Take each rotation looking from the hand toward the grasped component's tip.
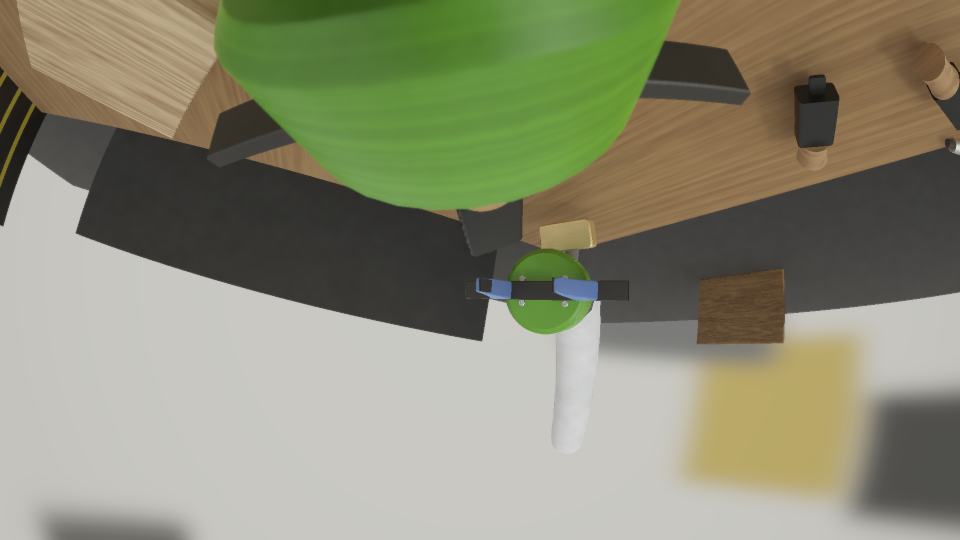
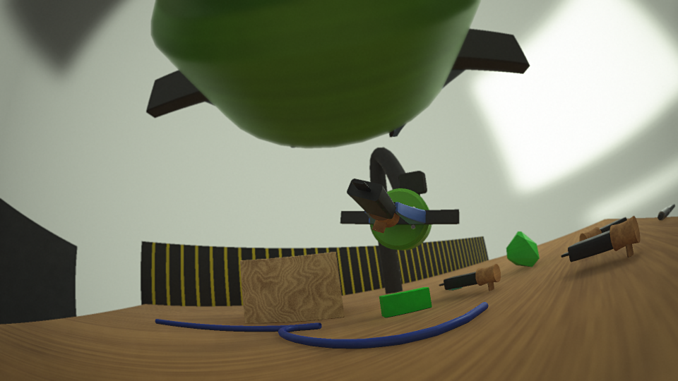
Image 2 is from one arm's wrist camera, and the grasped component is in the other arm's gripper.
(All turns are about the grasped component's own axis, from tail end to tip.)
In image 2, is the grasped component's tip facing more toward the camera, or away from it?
toward
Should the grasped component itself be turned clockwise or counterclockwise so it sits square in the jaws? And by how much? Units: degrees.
15.5° clockwise
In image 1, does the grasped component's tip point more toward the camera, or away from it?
away
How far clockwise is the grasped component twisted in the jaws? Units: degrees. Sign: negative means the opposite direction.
-15.5
